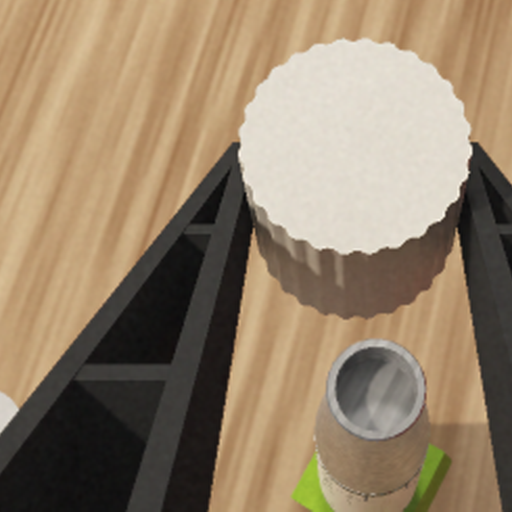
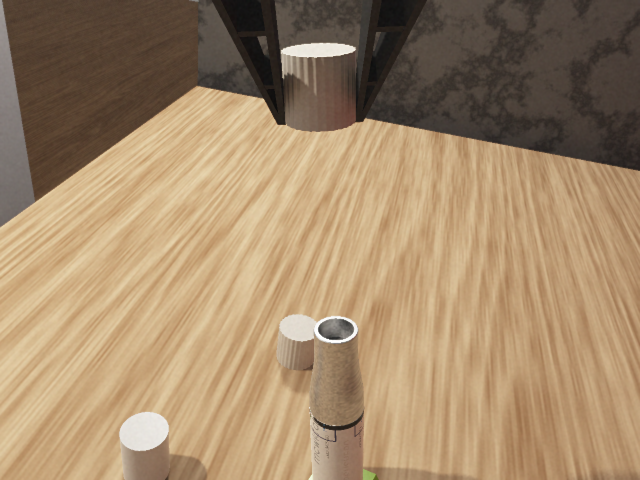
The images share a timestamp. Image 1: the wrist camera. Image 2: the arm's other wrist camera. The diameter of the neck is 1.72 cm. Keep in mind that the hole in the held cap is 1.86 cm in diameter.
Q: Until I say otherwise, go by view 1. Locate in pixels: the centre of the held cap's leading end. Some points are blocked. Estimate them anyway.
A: (355, 219)
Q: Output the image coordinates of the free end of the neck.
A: (376, 388)
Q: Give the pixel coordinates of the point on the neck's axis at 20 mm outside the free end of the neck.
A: (379, 358)
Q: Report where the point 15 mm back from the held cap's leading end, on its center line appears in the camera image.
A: (355, 168)
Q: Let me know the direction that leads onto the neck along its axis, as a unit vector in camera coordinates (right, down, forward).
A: [-0.01, 0.50, 0.87]
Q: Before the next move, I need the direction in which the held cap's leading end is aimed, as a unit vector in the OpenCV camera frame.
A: [0.00, 0.50, 0.87]
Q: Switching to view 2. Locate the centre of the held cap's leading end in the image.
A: (320, 120)
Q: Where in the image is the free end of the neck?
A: (335, 329)
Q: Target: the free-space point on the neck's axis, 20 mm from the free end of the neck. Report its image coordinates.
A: (335, 284)
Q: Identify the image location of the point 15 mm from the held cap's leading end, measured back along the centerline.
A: (319, 72)
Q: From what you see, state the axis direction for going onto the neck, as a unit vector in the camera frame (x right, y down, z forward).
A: [0.02, 0.88, 0.47]
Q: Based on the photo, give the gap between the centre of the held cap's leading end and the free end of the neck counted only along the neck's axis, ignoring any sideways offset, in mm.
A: 81.6
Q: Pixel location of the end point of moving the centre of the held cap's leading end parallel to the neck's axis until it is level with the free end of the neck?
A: (325, 329)
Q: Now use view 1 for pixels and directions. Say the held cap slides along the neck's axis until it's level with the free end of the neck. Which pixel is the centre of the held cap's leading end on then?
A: (352, 388)
